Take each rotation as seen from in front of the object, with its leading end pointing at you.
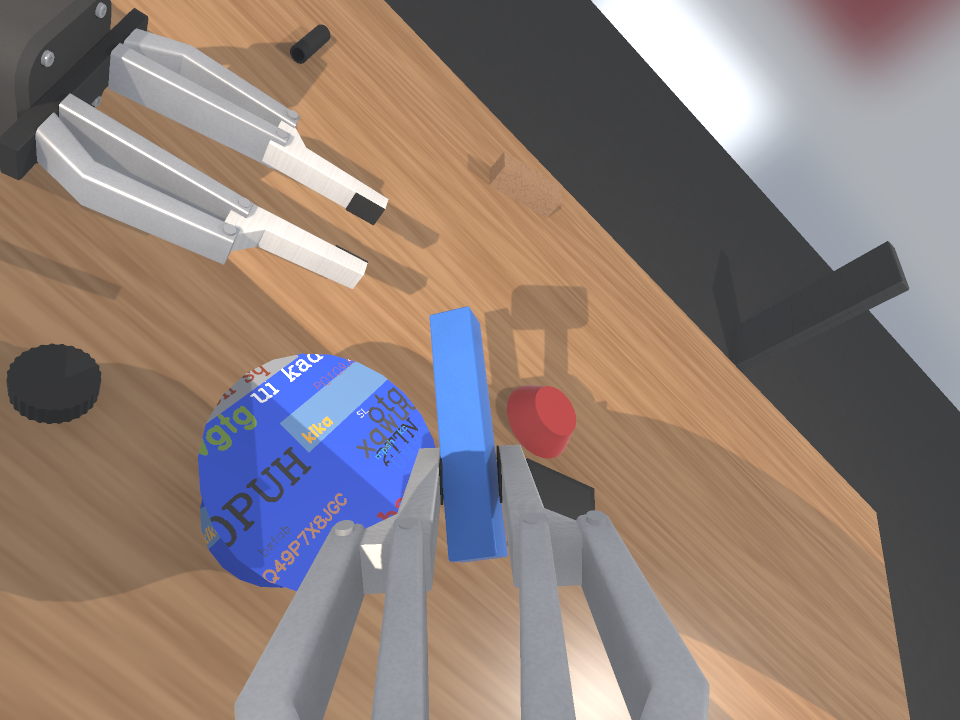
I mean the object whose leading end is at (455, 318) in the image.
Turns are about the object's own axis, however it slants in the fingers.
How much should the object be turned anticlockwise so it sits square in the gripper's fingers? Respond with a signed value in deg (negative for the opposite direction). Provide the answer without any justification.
+16
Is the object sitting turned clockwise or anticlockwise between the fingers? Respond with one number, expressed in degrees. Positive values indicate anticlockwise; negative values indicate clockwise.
-16
